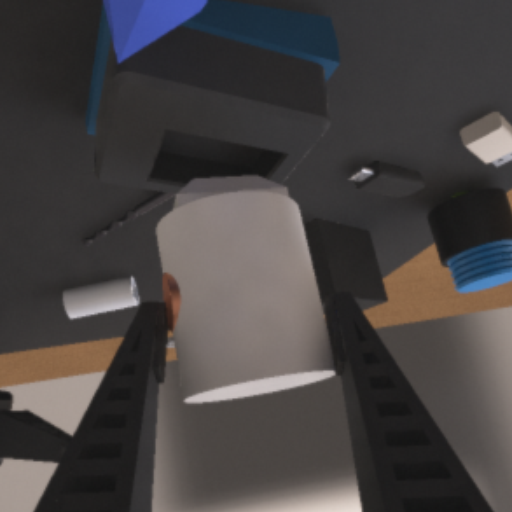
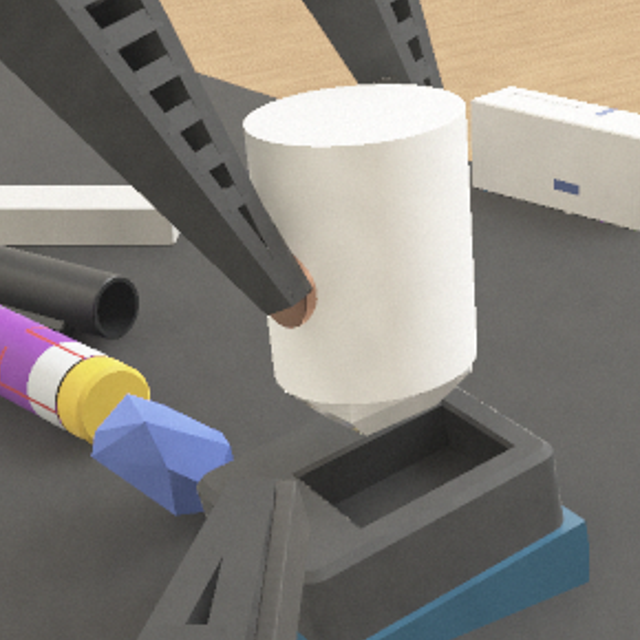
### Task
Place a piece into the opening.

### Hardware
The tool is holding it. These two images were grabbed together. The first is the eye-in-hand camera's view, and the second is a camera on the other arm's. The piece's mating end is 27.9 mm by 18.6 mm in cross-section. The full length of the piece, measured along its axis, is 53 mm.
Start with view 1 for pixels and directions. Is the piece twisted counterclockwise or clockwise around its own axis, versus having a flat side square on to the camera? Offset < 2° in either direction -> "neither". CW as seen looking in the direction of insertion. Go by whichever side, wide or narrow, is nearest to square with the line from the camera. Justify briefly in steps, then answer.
Across its tip, its midline runs from [190, 190] to [251, 186]
Square to the camera, that would run from [190, 194] to [252, 181]
So it's rolled about 16° clockwise
Final answer: Clockwise
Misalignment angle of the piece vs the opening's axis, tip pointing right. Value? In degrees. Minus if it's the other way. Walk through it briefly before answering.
Tip at [221, 188]
50 mm back along its center line: [258, 374]
If it were straight, that would be at [228, 376]
The difference has a component of 30.8 px right
At about 4.2 px/mm, that's 30.8 / 4.2 = 7.3 mm
Its tail end leans asin(7.3 / 50) = 8° that way, so its tip points left
Final answer: -8
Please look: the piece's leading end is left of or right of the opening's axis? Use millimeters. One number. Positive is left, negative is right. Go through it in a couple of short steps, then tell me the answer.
Tip at [221, 188], opening at [214, 167]
Gap along the axis ≈ 8.7 mm
Pushed straight in, it lands at [220, 159]
Its miss has a component of 6.0 px right
Scale that way ≈ 3.7 px/mm
Offset = 6.0 / 3.7 = 1.6 mm
Final answer: -1.6
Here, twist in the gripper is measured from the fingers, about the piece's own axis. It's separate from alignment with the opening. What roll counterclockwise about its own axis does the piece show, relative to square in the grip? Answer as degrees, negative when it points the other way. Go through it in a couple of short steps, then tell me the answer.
Across its tip, its midline runs from [190, 190] to [251, 186]
Square in the fingers, that would run from [190, 194] to [252, 182]
So it's rolled about 14° clockwise
Final answer: -14
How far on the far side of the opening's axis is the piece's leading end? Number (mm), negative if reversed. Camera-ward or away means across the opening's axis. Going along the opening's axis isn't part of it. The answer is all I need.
-3.9
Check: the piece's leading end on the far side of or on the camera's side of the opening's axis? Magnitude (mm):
Camera's side, 3.9 mm
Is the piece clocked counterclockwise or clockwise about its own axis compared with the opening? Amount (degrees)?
Counterclockwise, 9°
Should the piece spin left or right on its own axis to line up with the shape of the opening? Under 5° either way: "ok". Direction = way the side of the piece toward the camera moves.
Right
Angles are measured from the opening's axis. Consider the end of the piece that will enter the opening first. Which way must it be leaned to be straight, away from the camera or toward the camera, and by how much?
Away from the camera, 2°
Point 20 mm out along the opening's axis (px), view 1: [216, 234]
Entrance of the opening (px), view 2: [403, 460]
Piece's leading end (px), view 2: [381, 410]
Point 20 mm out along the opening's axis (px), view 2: [381, 365]
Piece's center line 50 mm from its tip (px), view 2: [357, 133]
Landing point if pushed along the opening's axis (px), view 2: [391, 450]
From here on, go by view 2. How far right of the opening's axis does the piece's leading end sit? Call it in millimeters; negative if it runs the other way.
-1.7
